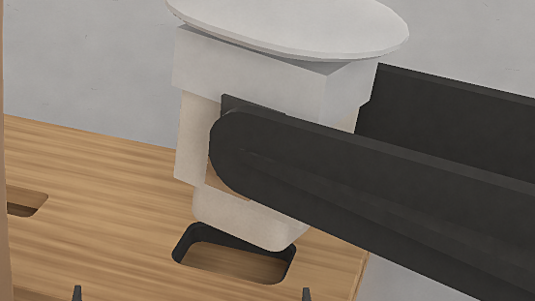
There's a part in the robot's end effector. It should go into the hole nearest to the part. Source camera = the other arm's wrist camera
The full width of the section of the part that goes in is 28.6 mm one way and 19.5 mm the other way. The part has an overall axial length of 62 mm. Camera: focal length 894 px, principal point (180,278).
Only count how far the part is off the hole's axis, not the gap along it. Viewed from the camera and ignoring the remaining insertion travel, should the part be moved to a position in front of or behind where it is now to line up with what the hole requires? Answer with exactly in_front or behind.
in_front

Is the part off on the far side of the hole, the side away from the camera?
Yes

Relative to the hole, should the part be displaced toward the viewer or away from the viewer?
Toward the viewer

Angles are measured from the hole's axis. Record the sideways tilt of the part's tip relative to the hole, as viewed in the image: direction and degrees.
Left, 3°

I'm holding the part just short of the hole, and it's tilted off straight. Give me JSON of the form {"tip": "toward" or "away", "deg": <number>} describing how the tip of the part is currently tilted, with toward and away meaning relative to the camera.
{"tip": "toward", "deg": 3}

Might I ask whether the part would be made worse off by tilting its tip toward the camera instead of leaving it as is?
Yes

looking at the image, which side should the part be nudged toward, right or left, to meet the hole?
left

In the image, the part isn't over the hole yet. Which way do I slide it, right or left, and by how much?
Left, 3.5 mm

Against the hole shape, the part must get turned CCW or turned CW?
CCW

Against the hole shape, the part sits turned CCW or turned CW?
CW
